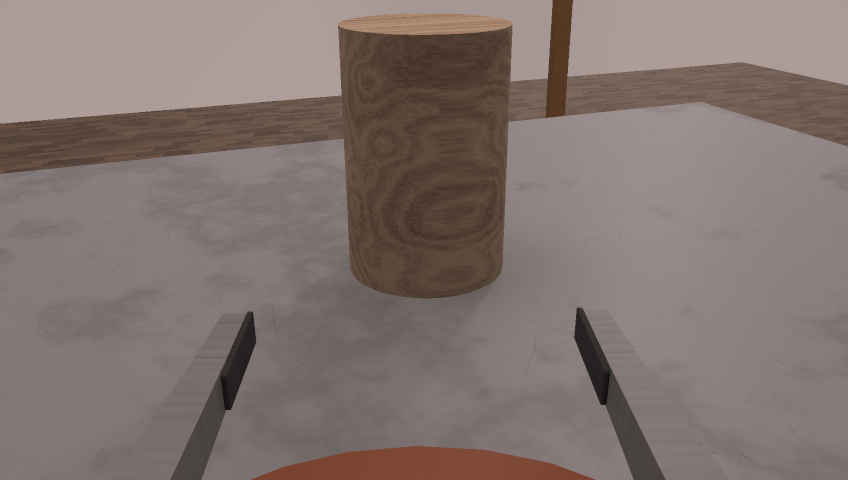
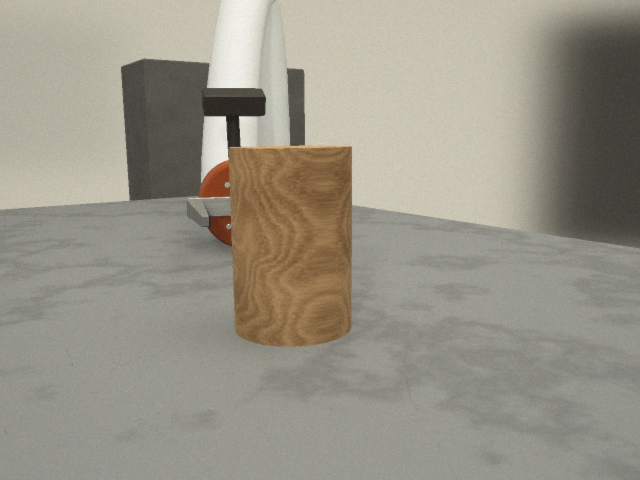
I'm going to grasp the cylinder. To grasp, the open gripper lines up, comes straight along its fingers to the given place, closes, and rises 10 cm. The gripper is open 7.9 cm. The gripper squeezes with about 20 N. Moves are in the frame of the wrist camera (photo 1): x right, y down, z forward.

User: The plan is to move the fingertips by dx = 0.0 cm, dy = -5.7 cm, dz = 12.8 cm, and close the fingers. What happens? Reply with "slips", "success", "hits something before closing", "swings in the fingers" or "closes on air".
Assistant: success

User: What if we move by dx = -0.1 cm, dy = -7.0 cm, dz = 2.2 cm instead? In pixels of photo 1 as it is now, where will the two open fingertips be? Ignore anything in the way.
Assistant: [268, 63] and [554, 61]

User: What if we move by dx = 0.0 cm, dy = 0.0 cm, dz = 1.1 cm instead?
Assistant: [265, 322] and [566, 319]
